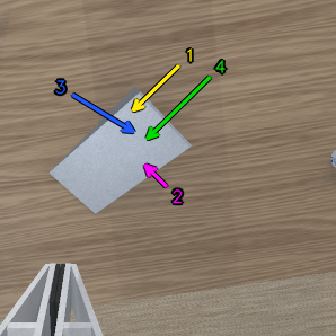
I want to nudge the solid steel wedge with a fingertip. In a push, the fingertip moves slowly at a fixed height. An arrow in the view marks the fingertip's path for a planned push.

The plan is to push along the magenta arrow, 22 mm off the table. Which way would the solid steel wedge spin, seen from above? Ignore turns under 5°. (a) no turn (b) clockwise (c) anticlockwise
a
